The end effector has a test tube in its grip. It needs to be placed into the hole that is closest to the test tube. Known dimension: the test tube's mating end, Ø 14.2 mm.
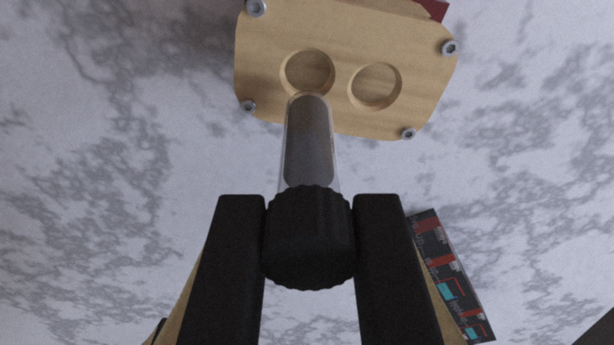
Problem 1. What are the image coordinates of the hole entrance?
[307, 75]
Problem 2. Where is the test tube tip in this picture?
[308, 110]
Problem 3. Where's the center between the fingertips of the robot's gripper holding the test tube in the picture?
[308, 217]
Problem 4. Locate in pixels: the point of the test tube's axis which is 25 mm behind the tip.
[308, 160]
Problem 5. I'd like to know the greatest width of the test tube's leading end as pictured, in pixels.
41
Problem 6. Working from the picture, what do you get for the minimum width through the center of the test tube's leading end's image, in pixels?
36
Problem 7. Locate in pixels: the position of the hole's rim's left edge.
[284, 75]
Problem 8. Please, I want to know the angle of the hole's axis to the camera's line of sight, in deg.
23.8
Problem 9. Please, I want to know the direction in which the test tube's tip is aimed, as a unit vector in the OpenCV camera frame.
[0.00, -0.66, 0.75]
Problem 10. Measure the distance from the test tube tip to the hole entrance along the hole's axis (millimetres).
12
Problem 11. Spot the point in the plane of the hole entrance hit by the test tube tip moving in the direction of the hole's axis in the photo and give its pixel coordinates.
[308, 92]
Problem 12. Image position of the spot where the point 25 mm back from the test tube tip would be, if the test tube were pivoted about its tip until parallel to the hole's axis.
[308, 160]
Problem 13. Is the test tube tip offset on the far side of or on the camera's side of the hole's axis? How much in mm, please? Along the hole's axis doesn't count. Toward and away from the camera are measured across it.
6 mm to the far side
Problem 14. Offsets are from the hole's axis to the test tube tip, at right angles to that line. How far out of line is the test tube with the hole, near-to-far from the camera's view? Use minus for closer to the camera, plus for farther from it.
+6 mm
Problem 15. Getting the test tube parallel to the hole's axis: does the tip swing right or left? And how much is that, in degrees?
0.0°
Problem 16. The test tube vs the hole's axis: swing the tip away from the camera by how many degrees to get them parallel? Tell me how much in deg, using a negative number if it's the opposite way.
0.0
